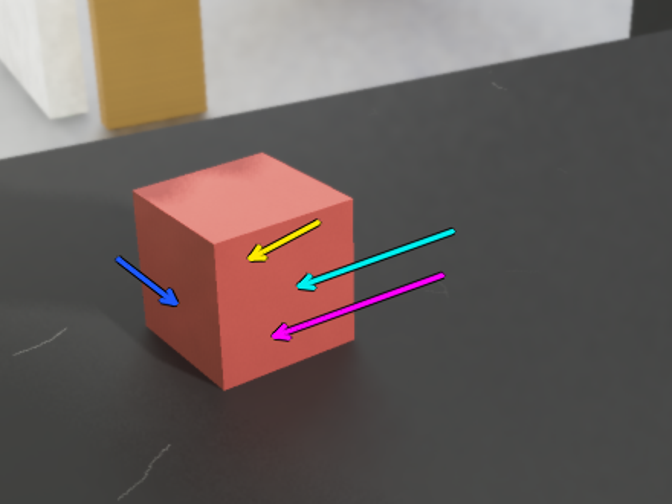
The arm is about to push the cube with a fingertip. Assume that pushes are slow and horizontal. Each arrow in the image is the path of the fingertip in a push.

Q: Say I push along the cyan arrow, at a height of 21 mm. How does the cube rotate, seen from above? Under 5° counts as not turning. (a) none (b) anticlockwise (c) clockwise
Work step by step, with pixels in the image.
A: The push goes from (452, 231) to (299, 286).
In the image, it goes mostly left.
The center of mass is at (244, 265).
The push's line passes below the center of mass.
Pushing left, below the center of mass, turns it clockwise.
Answer: c
